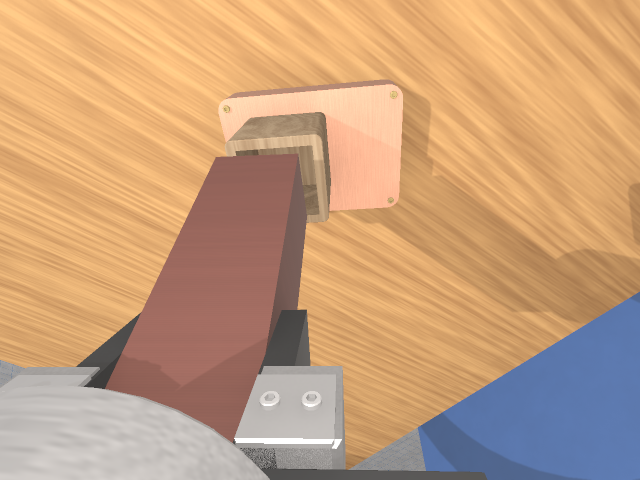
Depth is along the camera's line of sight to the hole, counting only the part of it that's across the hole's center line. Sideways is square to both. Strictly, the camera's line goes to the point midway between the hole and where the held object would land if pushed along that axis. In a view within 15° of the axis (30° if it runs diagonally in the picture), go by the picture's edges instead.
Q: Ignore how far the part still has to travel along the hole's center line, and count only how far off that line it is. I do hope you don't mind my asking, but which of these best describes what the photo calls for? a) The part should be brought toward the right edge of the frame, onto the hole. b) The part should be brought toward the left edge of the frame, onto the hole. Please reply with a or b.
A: a

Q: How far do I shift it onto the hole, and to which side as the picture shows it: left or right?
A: 6 mm to the right

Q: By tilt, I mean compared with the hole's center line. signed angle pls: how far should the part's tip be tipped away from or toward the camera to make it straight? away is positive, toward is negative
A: +11°

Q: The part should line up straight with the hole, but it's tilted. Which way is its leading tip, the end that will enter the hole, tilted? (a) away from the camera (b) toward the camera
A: b

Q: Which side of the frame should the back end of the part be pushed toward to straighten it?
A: Left

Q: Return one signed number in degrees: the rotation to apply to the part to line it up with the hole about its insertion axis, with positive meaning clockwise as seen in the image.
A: -2

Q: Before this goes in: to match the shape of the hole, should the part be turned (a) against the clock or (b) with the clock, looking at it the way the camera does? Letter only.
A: a

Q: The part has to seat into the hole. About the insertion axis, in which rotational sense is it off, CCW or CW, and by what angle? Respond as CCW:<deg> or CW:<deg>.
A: CW:2
